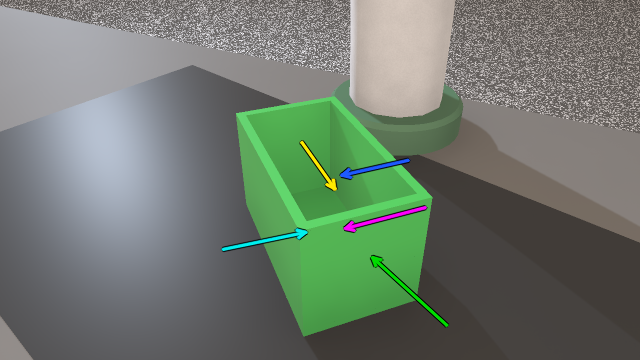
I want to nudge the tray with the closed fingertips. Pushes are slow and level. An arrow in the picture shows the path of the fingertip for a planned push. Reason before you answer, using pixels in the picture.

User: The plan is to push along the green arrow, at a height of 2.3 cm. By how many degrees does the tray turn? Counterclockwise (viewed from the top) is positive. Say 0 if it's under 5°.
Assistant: Center of mass: [321, 208]
Path: [446, 325] to [372, 257]
Looking along the push, its line passes 0.1 cm left of the center of mass.
That leaves almost no lever to turn it.
Answer: 0
